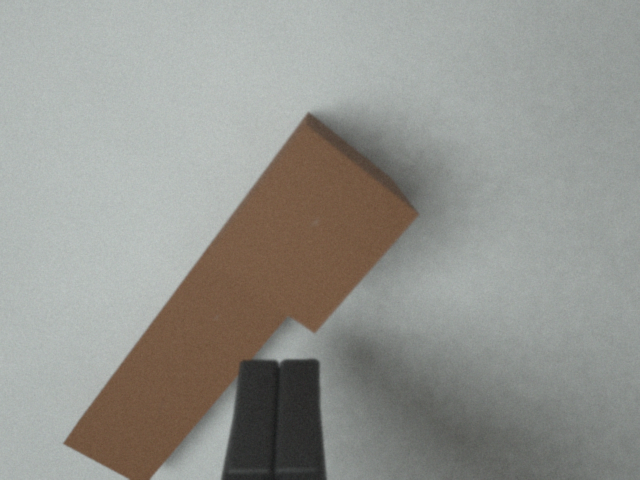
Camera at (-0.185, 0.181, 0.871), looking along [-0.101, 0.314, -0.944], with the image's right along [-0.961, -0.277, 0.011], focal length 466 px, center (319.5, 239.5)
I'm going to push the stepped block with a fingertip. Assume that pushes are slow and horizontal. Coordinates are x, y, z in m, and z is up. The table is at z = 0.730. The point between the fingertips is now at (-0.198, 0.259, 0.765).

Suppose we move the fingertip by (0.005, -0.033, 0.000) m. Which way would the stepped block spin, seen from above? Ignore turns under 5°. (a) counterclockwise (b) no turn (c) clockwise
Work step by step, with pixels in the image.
The push goes from (282, 383) to (296, 272).
In the image, it goes mostly up.
The center of mass is at (250, 283). Projected to the push's height, it's at (240, 317).
The push's line passes right of the center of mass.
Pushing up, right of the center of mass, turns it counterclockwise.
Answer: a

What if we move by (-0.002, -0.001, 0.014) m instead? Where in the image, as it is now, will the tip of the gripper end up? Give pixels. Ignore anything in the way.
(289, 416)
